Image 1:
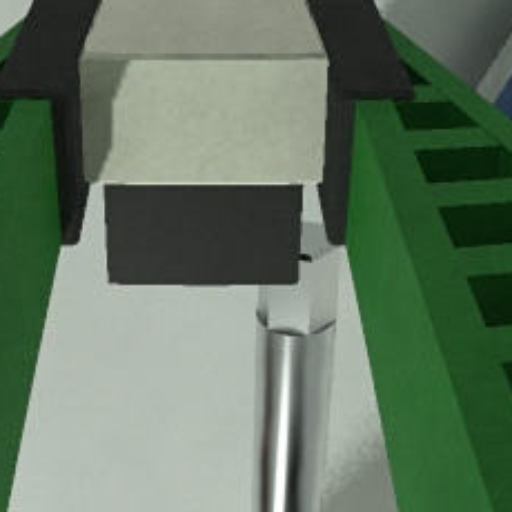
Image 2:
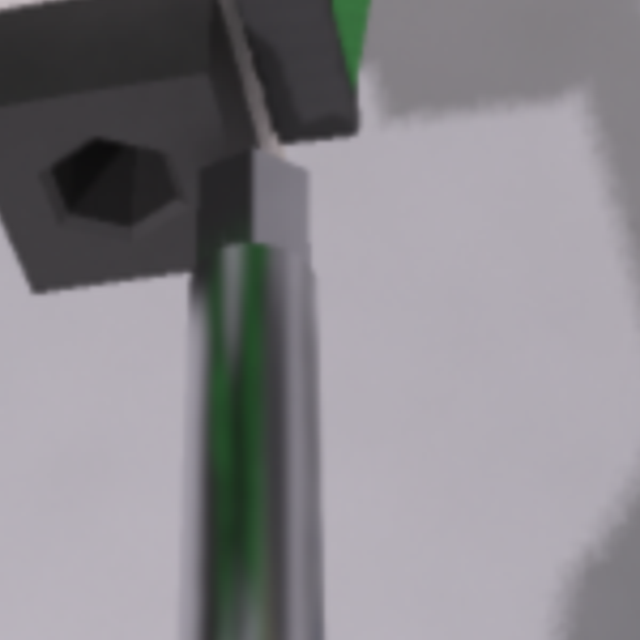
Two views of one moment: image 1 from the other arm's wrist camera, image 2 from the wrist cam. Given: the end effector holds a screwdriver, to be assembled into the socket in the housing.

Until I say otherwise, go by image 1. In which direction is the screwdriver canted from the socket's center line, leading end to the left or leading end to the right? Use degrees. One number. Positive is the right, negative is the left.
-0.5
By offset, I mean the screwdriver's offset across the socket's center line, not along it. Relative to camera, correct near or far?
Near
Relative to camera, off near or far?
Far
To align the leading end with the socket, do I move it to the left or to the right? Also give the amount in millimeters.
9.9 mm left
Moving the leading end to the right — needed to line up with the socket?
no
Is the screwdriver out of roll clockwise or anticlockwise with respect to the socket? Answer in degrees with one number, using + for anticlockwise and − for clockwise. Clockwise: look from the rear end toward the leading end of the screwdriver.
-11.3
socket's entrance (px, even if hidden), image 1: (203, 234)
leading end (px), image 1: (299, 236)
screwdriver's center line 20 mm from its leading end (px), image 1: (293, 381)
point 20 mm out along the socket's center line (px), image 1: (203, 381)
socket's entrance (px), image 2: (113, 190)
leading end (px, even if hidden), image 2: (253, 186)
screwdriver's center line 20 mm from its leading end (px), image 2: (252, 400)
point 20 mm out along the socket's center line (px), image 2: (96, 400)
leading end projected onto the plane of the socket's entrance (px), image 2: (253, 178)
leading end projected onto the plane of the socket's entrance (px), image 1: (300, 229)
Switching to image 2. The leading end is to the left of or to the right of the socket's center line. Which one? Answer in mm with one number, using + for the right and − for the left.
9.8
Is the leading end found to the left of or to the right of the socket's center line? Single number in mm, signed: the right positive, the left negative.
9.8
